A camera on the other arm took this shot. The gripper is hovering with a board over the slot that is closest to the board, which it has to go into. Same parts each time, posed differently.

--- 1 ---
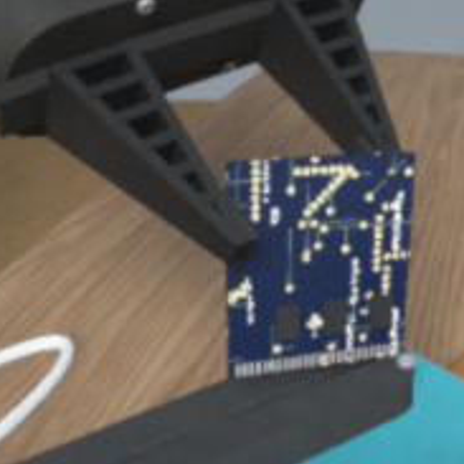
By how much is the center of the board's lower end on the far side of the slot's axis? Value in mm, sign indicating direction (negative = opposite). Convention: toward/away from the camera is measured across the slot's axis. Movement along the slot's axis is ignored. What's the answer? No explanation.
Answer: -3
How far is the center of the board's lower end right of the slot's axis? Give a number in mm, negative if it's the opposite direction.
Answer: 2
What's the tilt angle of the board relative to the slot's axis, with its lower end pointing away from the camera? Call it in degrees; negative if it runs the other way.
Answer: -4
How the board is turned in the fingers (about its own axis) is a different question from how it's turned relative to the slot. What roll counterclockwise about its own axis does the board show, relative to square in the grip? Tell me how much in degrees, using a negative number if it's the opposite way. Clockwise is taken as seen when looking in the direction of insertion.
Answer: -16
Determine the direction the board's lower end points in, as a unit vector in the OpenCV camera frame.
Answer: [-0.06, 0.89, 0.45]

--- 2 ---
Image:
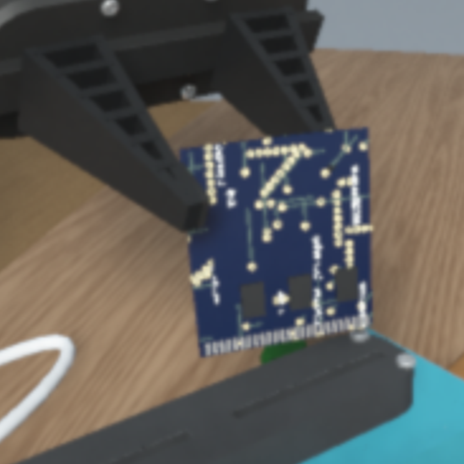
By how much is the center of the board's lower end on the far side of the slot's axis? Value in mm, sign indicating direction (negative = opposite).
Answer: 7
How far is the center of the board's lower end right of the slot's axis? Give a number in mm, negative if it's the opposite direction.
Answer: -7
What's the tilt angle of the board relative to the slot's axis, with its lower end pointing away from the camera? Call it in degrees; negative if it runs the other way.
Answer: -3
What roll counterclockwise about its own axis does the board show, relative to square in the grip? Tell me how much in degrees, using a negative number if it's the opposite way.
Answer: -19
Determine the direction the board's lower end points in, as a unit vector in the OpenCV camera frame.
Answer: [0.01, 0.88, 0.47]

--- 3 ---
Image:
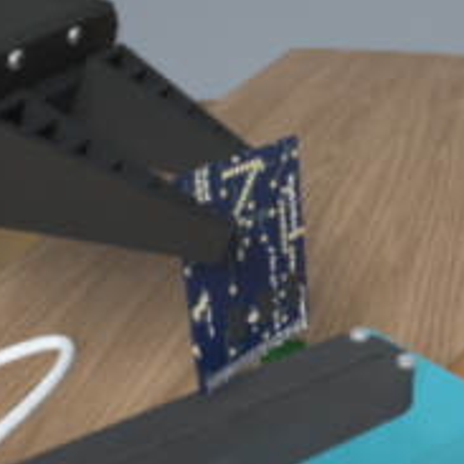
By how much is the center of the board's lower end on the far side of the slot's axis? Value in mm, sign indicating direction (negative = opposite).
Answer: 5
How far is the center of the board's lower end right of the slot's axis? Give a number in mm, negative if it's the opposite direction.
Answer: -15
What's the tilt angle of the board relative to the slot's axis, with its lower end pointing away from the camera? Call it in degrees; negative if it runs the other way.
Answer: -4
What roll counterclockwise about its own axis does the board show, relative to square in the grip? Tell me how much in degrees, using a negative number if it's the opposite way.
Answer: -22
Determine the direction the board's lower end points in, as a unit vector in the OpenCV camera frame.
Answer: [0.03, 0.89, 0.46]
